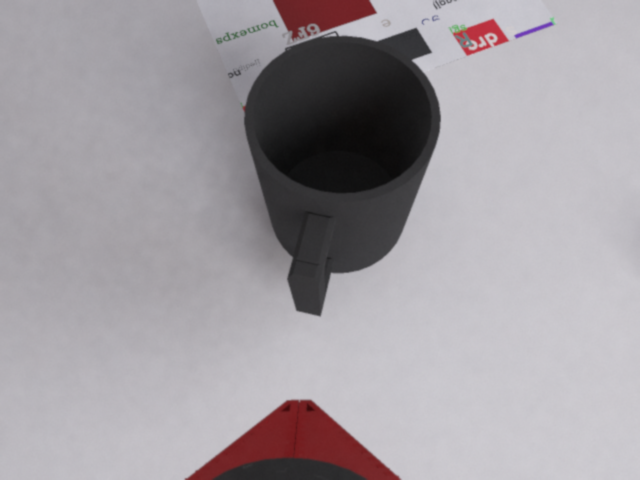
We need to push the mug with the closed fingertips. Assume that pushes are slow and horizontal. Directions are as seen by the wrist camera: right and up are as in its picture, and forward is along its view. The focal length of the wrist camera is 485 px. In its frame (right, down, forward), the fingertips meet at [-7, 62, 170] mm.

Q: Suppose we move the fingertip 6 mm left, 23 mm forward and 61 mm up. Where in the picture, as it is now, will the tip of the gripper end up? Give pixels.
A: [287, 241]

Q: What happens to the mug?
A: It slides, and turns clockwise by about 10° (seen from above).

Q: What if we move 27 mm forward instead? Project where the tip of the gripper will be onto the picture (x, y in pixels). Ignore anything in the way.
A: [302, 391]

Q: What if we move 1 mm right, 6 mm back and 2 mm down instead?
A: [301, 429]

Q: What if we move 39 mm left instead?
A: [188, 415]

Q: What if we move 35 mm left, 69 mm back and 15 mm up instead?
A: [117, 460]
